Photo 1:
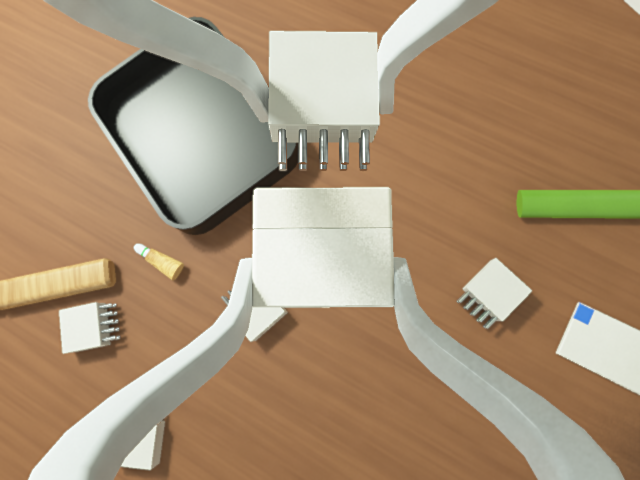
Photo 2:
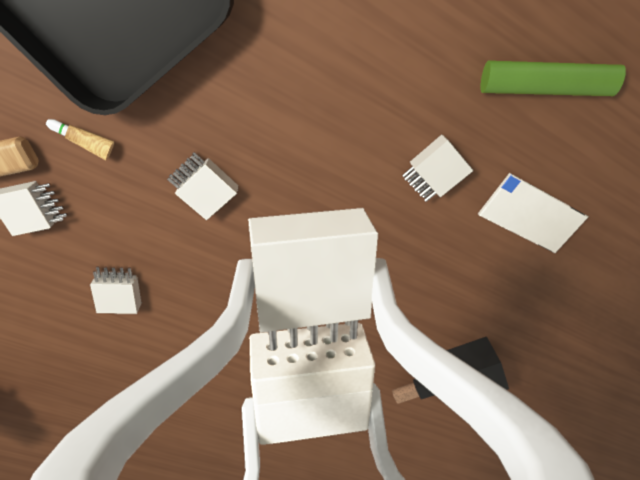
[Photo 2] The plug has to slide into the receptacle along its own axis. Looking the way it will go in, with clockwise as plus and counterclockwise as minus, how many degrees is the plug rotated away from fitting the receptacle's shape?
-2°
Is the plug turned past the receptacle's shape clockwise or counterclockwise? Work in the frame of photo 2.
counterclockwise
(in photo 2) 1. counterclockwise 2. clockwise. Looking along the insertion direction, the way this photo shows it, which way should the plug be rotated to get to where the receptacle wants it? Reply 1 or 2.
2
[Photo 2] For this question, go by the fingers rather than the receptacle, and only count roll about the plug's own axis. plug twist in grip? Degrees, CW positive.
-10°
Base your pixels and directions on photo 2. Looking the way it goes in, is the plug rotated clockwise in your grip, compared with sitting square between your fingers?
No
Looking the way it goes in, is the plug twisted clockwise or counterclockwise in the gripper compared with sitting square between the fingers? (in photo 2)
It's twisted counterclockwise in the gripper.
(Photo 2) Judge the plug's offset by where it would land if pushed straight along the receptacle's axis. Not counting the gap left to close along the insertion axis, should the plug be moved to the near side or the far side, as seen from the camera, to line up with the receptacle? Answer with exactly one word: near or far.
far
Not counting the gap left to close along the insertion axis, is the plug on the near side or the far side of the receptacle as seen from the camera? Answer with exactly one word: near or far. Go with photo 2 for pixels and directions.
near
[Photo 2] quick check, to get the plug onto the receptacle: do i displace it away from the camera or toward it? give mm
away from the camera, 2 mm
